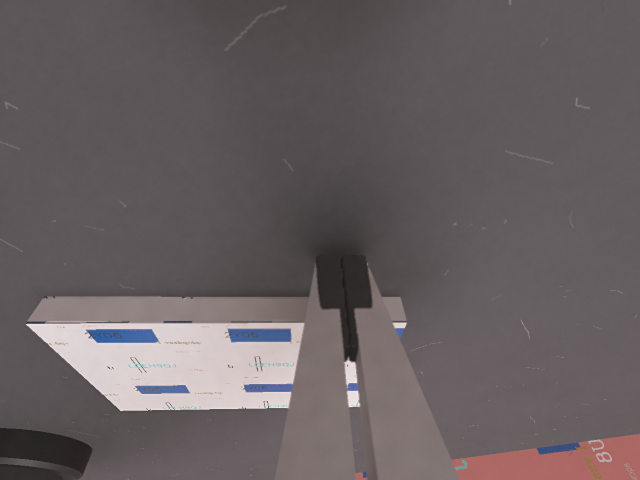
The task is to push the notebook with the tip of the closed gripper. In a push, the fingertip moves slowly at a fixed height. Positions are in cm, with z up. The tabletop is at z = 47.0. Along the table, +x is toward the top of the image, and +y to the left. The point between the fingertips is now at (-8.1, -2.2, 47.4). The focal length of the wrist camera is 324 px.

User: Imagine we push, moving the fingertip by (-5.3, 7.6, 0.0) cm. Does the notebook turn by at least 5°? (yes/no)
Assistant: yes

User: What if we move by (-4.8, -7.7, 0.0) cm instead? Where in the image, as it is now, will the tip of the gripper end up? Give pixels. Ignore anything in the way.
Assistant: (505, 331)
